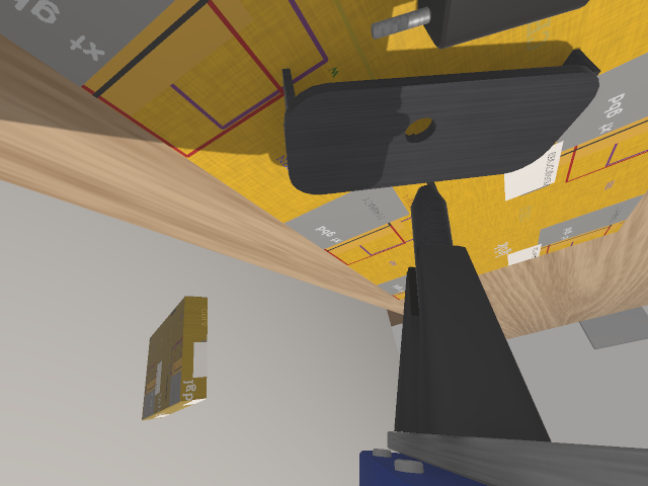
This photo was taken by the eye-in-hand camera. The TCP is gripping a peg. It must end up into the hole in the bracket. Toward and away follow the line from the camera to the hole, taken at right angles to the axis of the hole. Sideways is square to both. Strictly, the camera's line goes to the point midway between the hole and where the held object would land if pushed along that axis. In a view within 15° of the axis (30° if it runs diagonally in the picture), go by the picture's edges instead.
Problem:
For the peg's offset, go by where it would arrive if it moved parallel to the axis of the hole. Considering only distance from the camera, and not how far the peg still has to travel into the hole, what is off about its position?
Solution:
It is too close to the camera
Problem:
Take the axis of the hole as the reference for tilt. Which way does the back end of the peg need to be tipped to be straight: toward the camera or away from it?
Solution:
The back end needs to be tipped away from the camera.
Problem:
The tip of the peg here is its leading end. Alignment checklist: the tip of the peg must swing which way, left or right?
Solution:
left
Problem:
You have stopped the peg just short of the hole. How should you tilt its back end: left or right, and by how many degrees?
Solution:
Right, 11°
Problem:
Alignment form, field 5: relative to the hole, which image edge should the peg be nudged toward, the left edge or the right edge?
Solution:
Right edge
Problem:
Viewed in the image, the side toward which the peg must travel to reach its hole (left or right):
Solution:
Right
